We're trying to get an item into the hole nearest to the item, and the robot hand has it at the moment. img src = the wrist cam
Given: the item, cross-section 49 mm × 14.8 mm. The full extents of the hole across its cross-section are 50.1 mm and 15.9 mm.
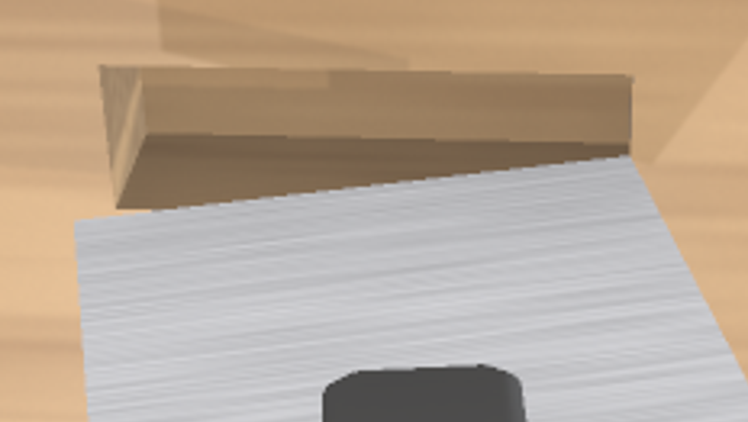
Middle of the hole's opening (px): (365, 144)
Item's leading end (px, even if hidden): (359, 255)
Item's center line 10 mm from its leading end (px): (377, 318)
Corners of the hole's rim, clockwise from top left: (98, 65), (632, 75), (628, 222), (115, 209)
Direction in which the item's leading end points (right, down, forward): [-0.17, -0.51, 0.84]
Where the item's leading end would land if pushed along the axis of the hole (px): (378, 165)
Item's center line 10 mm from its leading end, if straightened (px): (345, 318)
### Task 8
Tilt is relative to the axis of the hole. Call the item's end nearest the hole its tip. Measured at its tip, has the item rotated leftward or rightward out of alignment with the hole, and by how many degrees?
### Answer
Leftward, 15°
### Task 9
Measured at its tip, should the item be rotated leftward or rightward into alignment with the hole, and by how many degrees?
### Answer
Rightward, 15°
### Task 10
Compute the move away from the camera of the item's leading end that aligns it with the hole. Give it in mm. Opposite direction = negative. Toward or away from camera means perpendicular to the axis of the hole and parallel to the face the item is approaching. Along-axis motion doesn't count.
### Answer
-2.0
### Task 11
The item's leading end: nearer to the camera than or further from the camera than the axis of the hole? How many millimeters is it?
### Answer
Further, 2.0 mm
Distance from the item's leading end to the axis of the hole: 2.6 mm
